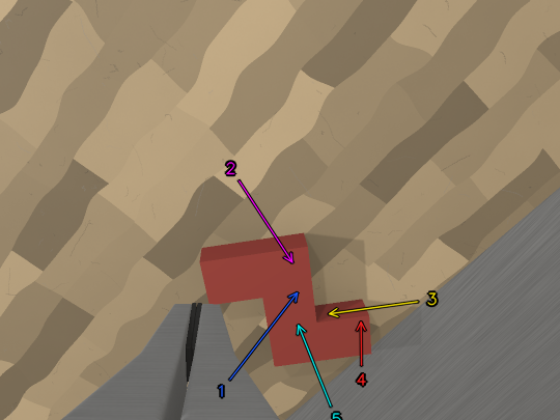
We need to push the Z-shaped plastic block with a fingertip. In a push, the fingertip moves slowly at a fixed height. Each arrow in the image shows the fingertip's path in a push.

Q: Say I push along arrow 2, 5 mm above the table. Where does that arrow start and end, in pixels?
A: From (239, 180) to (292, 262)

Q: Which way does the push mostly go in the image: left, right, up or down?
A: down

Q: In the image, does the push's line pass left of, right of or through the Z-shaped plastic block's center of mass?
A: Right of it

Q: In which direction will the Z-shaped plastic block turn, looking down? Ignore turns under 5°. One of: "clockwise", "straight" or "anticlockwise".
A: clockwise
